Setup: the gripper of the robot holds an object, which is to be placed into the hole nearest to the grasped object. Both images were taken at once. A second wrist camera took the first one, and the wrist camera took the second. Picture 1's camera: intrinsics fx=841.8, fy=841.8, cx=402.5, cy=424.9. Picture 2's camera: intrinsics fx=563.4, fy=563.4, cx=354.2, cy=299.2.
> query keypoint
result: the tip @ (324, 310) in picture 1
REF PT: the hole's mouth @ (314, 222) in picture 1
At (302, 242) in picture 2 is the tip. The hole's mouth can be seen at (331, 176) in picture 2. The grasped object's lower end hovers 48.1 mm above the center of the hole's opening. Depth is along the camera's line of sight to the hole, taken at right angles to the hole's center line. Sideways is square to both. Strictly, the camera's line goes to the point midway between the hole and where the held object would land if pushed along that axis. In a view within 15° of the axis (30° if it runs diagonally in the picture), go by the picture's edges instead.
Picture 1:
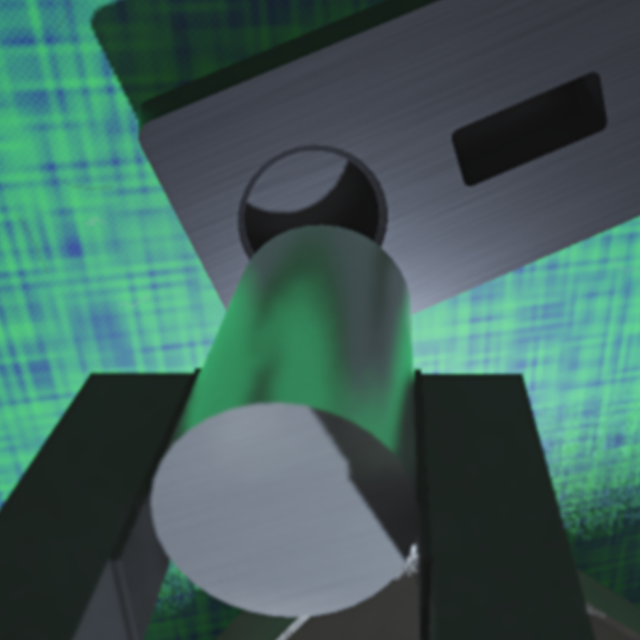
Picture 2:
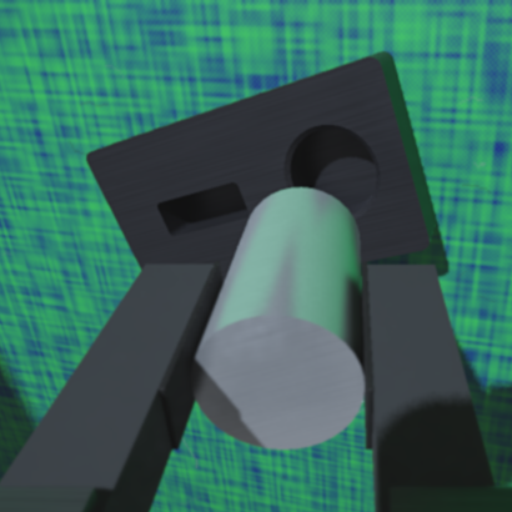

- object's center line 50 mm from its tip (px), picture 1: (291, 487)
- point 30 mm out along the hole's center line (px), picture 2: (300, 206)
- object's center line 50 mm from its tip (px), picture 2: (282, 366)
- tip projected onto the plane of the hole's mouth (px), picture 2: (351, 186)
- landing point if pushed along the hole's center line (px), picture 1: (281, 212)

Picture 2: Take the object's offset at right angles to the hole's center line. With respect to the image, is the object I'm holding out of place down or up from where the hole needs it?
down

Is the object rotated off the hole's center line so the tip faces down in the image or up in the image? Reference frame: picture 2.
up

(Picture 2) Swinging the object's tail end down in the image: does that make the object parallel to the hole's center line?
no

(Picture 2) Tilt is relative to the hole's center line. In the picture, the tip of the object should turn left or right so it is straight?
right

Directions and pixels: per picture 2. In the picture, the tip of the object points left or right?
left
